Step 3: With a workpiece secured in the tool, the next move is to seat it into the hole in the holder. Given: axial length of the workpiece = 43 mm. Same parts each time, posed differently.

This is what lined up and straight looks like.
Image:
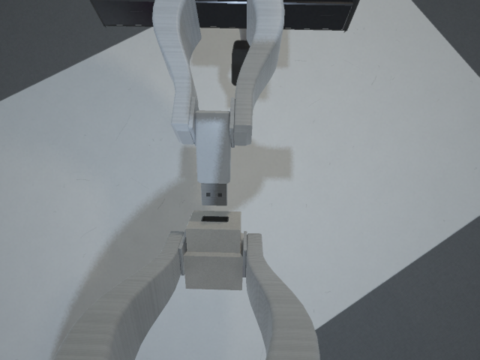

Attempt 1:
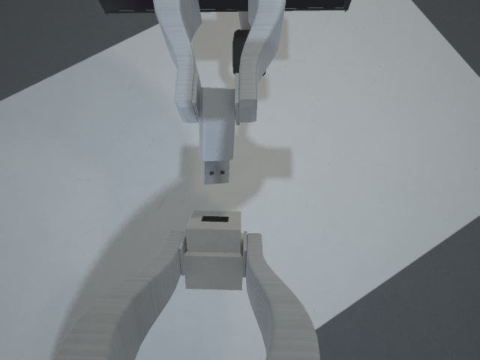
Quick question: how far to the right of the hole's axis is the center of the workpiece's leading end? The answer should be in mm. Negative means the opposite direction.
0
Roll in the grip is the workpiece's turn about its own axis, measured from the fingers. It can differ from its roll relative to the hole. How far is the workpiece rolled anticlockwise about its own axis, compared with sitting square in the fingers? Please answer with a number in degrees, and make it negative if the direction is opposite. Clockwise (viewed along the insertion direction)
+22
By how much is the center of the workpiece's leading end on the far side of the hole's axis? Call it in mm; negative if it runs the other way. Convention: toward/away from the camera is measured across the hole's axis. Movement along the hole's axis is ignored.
+4
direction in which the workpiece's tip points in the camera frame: [-0.06, 0.93, 0.37]
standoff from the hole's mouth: 18 mm

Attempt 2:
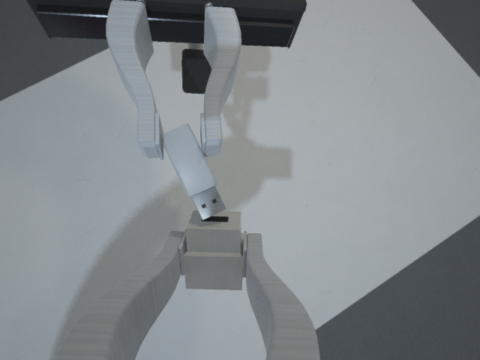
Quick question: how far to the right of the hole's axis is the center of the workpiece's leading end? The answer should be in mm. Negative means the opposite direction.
0
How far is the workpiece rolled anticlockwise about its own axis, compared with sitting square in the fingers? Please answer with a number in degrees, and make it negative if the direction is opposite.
-5
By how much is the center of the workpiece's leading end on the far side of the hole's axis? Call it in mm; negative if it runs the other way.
-4
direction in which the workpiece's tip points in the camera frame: [0.43, 0.90, 0.02]
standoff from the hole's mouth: 5 mm

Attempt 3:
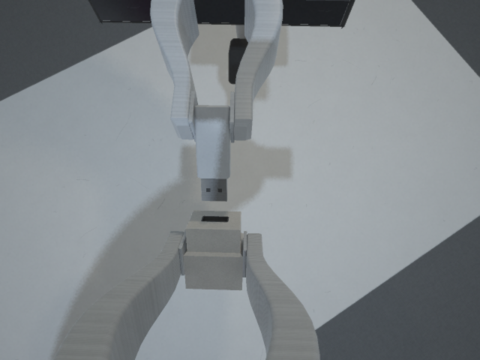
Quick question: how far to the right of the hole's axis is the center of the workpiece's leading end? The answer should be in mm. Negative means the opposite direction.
0
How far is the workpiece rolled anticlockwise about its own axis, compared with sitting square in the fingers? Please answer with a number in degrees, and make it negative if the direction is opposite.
-1
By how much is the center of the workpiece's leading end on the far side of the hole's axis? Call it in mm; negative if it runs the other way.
0
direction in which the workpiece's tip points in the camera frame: [-0.02, 0.93, 0.36]
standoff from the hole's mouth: 11 mm

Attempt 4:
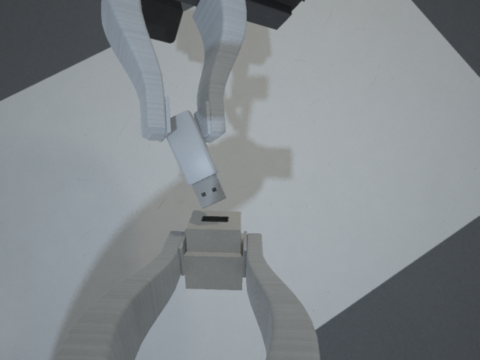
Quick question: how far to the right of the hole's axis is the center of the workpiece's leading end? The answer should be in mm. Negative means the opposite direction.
0
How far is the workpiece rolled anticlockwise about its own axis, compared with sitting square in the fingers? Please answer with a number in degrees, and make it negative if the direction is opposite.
-35
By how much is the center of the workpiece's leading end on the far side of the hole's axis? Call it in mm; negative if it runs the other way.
-4
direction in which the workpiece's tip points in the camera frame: [0.42, 0.91, 0.00]
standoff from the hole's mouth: 11 mm

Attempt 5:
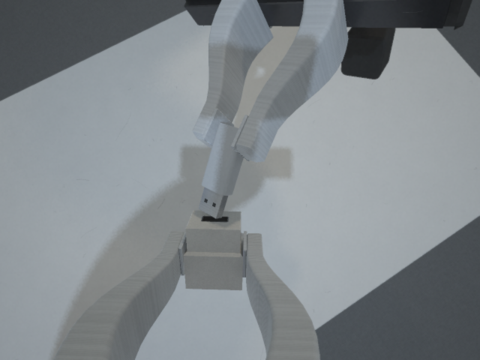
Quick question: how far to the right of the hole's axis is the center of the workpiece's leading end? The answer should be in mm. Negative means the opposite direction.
-3
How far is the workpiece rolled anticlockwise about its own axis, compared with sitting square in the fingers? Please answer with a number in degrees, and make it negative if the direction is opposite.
-1
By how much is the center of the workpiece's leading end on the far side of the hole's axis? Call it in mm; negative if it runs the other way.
0
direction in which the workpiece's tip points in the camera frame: [-0.29, 0.94, 0.17]
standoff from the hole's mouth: 3 mm

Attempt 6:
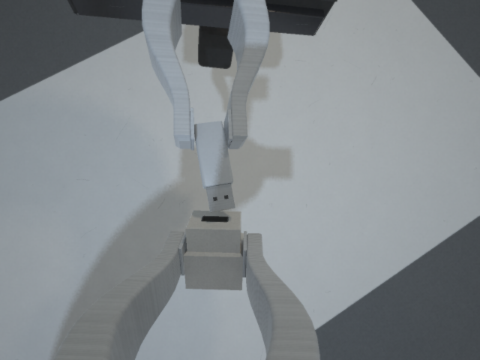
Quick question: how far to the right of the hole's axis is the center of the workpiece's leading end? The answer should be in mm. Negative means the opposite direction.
+4
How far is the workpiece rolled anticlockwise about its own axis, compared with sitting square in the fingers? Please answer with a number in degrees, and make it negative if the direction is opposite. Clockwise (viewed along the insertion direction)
-3
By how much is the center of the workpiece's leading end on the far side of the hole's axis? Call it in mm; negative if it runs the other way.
-2
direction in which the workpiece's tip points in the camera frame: [0.18, 0.97, -0.14]
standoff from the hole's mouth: 6 mm

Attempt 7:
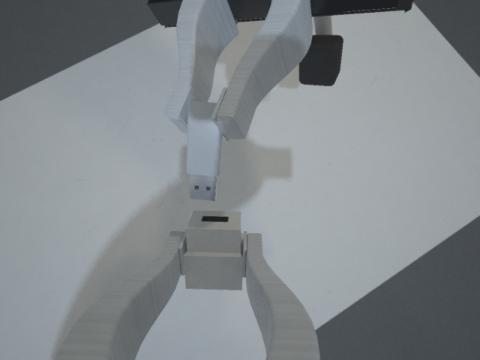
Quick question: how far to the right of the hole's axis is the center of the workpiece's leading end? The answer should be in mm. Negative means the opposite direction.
-5
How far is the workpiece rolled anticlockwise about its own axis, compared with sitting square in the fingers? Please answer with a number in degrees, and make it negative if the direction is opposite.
+23
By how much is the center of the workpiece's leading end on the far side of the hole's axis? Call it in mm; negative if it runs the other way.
-2
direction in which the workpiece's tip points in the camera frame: [-0.08, 0.96, 0.26]
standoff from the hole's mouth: 12 mm
